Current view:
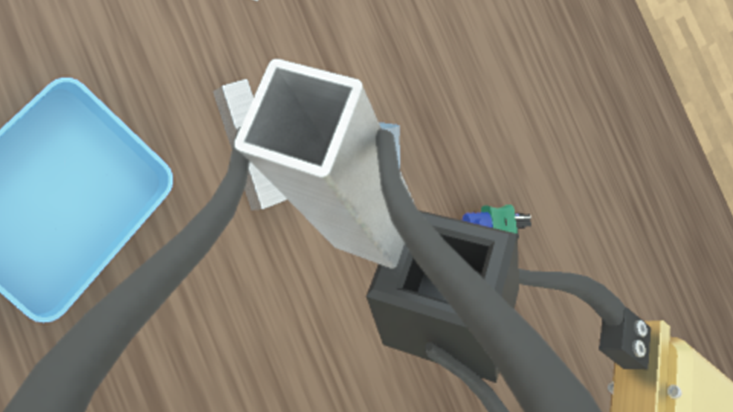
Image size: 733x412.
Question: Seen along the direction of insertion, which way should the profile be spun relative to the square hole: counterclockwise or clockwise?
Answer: It should be spun counterclockwise.
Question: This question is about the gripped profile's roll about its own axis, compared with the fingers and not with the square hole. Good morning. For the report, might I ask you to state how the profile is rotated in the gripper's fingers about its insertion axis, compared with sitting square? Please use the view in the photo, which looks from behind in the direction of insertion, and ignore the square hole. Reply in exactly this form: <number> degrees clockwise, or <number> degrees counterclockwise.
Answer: 20 degrees clockwise
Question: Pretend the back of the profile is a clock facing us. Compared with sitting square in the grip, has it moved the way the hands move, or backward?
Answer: It has moved the way the hands move, 20°.
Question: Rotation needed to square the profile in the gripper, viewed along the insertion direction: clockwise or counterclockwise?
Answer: Counterclockwise
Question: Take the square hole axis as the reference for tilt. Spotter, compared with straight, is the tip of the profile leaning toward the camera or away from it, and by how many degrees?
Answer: Away from the camera, 18°
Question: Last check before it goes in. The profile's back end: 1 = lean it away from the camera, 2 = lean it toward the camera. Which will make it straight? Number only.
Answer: 1
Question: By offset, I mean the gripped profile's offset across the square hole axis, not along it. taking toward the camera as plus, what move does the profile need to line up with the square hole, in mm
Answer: +5.7 mm
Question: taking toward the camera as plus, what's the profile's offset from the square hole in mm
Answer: -5.7 mm
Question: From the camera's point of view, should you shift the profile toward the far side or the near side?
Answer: The near side
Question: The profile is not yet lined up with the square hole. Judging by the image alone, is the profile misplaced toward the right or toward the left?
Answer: Toward the left
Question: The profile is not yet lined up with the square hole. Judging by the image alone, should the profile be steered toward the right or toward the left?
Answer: Toward the right
